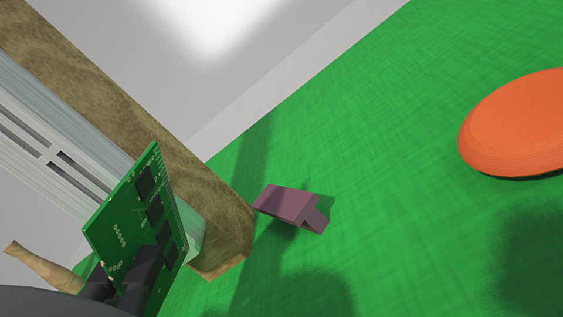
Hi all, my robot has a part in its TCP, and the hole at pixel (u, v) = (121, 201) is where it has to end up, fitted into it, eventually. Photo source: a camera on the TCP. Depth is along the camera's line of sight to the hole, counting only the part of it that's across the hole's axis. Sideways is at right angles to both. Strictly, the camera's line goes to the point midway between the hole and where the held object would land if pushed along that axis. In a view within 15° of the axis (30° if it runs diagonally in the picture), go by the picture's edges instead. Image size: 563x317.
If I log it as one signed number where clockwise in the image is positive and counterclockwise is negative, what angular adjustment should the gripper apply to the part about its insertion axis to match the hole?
-39°

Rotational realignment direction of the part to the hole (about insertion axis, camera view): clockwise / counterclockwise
counterclockwise

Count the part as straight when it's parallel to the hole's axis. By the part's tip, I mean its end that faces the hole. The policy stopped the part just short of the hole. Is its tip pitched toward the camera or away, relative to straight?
Its tip is pitched toward the camera.

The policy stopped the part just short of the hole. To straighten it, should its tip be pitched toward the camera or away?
Its tip should be pitched away from the camera.

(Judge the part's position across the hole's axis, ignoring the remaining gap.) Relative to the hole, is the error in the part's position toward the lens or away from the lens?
Toward the lens

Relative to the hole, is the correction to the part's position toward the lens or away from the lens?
Away from the lens

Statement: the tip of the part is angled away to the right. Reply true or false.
true

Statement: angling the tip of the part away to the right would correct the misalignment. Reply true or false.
false

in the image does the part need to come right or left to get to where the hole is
left

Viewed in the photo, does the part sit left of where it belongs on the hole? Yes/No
No
